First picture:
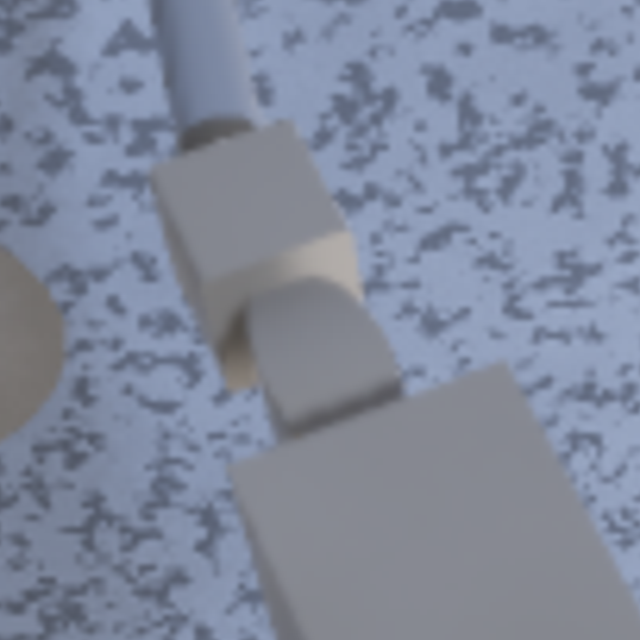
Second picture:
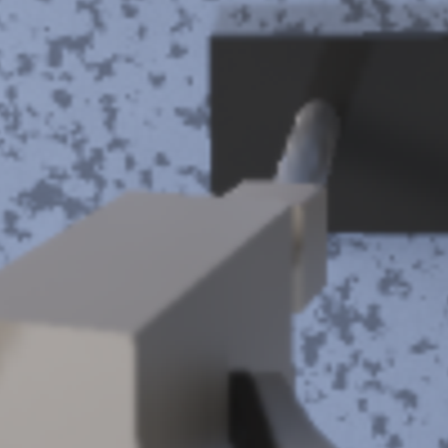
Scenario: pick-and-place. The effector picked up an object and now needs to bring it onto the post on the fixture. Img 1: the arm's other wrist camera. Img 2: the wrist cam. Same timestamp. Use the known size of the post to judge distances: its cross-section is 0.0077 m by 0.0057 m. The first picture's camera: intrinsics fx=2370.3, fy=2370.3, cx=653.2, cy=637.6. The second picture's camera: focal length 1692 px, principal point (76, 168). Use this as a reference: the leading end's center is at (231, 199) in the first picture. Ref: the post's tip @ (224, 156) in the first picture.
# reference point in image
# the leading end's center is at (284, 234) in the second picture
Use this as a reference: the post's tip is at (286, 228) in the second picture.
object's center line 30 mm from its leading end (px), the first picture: (411, 563)
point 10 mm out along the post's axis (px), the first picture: (249, 275)
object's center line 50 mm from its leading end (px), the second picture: (120, 377)
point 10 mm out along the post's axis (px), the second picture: (278, 253)
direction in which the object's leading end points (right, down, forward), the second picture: [0.39, -0.21, 0.90]
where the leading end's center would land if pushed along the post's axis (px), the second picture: (287, 226)
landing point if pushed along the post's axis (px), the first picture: (223, 159)

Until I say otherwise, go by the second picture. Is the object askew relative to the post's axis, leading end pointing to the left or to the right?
right

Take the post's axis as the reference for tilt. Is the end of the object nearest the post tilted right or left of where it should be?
right
